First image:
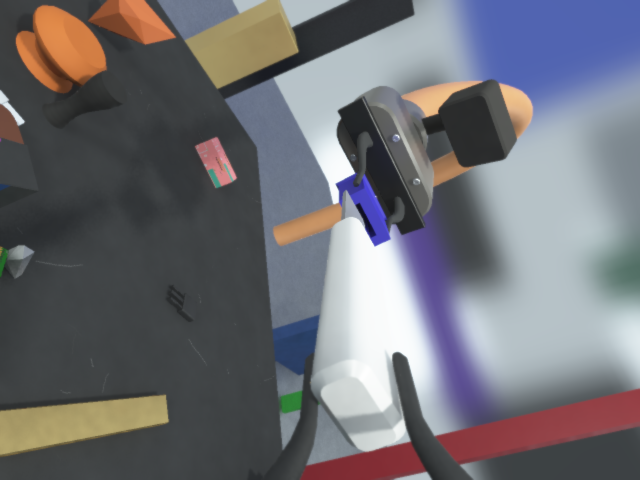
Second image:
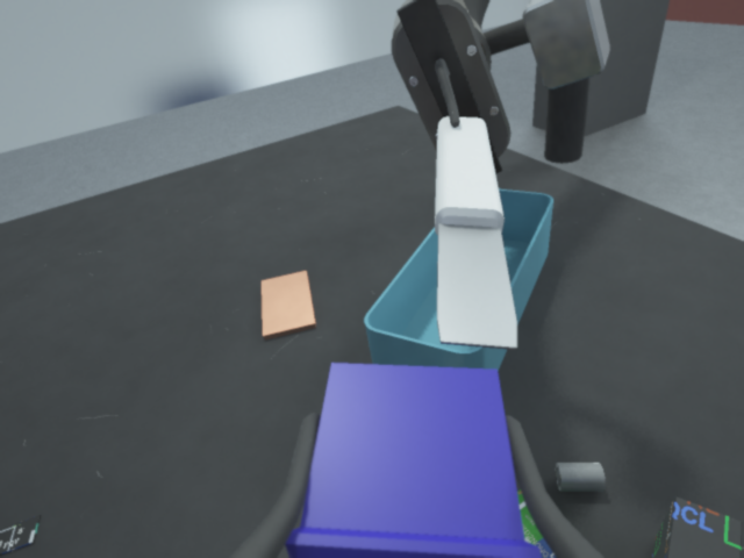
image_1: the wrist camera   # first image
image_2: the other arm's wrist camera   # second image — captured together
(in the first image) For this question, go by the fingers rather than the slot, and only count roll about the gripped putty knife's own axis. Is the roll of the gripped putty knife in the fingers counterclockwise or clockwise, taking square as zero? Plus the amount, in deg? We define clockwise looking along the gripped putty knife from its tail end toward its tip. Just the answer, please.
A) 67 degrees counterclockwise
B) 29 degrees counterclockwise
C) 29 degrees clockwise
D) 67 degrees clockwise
B

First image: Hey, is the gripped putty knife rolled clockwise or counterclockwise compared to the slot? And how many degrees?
Counterclockwise, 1 degree

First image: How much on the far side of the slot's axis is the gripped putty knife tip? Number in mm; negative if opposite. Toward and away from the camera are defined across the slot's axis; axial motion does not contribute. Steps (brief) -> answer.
The first image: tip at (353, 205), slot at (365, 220)
The second image: tip at (478, 345), slot at (412, 390)
Let g be the gap along the axis, d the offset away from the first image's camera, and s the offset to the right in the first image
s ≈ -4.5 mm
In the first image it looks -8.9 mm out along the axis: 0.34 g + 0.94 d + 0.03 s = -8.9
In the second image it looks 10.8 mm out along the axis: 0.78 g - 0.18 d + 0.6 s = 10.8
Solving: g = 14.0 mm, d = -14.4 mm
=> -14.4

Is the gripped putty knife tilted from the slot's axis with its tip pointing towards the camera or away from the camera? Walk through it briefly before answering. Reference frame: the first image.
If it were straight, the gripped putty knife would be seen about 18° from end-on
It's seen about 16° from end-on
Its tail end leans 18 - 16 = 2° towards the camera, so its tip points away from the camera
=> Away

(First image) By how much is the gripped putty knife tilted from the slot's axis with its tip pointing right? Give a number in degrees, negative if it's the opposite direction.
2

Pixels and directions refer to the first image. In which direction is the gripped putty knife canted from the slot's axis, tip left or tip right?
Right

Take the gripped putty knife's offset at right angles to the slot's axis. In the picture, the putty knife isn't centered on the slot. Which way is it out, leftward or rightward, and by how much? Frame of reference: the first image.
Leftward, 4.5 mm

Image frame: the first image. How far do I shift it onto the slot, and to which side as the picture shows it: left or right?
4.5 mm to the right
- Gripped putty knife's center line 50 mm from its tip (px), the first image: (354, 239)
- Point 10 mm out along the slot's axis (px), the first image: (366, 227)
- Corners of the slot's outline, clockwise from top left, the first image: (353, 205), (359, 202), (376, 235), (370, 238)
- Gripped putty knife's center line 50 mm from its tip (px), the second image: (469, 232)
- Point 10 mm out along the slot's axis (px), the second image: (413, 356)
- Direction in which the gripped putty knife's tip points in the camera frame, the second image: [-0.10, 0.63, -0.77]
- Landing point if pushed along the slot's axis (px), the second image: (484, 393)
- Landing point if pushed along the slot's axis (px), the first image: (352, 197)

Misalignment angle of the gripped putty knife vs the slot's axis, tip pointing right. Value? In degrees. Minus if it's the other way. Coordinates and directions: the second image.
-2

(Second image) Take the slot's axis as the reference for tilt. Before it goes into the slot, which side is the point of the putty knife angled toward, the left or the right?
It's angled toward the left.

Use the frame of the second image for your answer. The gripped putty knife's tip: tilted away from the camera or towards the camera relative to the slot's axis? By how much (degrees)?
Towards, 1 degree

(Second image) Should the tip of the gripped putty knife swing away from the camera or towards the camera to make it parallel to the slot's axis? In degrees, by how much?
Away, 1 degree
